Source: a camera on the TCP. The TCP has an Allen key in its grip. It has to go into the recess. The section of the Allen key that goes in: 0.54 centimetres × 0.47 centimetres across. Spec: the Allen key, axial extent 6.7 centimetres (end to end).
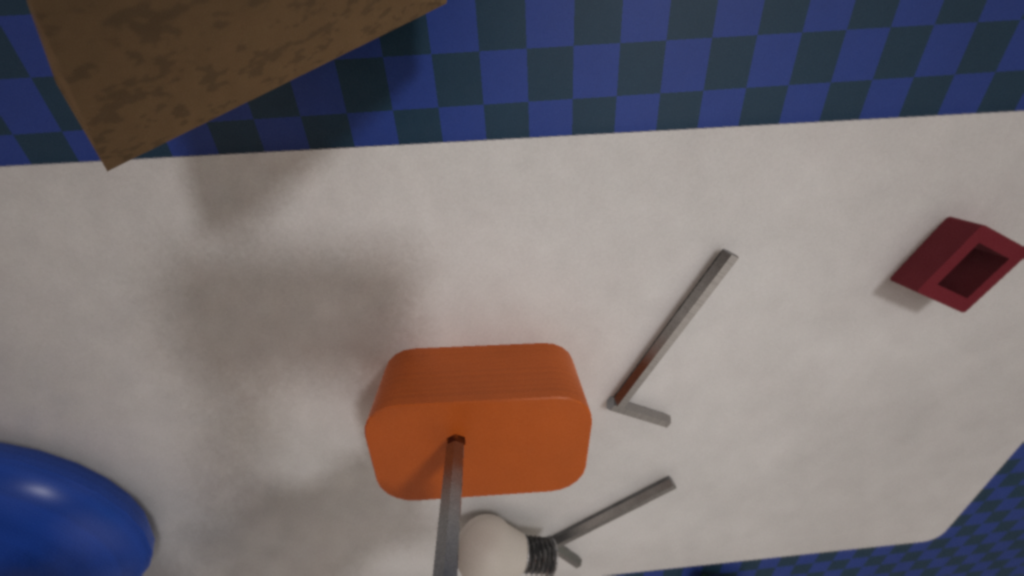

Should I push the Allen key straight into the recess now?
Yes. It's lined up and straight, so push it straight in.
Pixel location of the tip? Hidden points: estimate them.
[455, 446]
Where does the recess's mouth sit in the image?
[456, 441]
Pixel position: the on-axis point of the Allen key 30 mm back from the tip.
[445, 568]
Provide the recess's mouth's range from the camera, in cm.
11.4 cm
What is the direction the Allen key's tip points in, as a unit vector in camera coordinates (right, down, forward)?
[-0.07, -0.46, 0.88]
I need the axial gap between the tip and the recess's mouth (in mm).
2 mm
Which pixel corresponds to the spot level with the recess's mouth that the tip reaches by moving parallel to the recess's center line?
[455, 441]
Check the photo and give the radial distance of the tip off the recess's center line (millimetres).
0 mm
